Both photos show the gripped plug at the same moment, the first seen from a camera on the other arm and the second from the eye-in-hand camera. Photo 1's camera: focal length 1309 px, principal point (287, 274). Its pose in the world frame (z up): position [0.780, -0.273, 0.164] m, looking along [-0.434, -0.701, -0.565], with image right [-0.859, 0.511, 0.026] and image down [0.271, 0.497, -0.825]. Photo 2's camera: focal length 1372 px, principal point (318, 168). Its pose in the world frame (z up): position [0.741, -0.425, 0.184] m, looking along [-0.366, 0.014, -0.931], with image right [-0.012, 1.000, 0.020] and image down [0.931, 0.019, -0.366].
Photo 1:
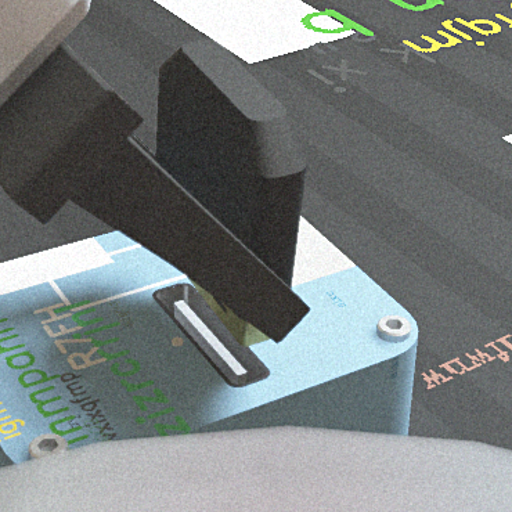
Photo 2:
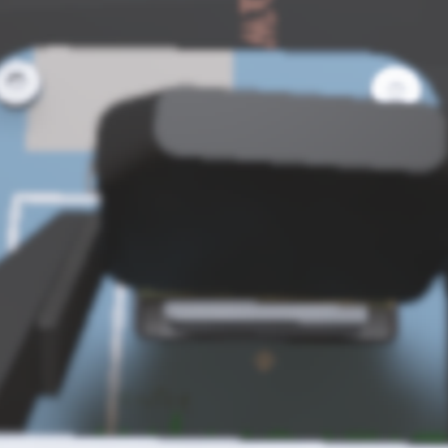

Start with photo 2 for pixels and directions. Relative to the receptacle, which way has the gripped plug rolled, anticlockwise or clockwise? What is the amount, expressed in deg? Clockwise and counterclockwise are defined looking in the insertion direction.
clockwise, 1°

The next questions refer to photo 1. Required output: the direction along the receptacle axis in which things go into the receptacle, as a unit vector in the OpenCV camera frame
[-0.03, 0.82, 0.57]

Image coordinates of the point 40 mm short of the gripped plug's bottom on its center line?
(232, 78)

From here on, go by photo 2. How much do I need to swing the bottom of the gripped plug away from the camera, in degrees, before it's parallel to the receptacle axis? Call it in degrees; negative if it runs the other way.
1

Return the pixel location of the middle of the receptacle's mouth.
(266, 310)

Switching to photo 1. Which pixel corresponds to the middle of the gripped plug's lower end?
(215, 291)

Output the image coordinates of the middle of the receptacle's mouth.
(209, 332)

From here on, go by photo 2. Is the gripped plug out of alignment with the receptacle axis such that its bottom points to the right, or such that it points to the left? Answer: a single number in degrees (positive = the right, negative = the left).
-5

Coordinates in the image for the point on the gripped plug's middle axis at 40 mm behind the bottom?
(302, 127)

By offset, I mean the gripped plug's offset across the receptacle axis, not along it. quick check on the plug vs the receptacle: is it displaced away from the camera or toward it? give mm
away from the camera, 1.3 mm

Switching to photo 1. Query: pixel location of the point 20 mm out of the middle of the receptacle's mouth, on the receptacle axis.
(208, 231)

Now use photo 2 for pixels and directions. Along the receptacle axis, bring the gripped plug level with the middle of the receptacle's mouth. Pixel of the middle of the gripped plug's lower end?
(266, 298)

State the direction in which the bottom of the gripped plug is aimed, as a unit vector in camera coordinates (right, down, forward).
[-0.11, 0.39, 0.92]

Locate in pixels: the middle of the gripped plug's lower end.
(265, 278)

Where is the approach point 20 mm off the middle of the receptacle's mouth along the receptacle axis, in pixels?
(262, 256)

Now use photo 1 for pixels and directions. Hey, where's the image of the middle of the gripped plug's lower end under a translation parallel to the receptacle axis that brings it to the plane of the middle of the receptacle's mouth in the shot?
(216, 330)
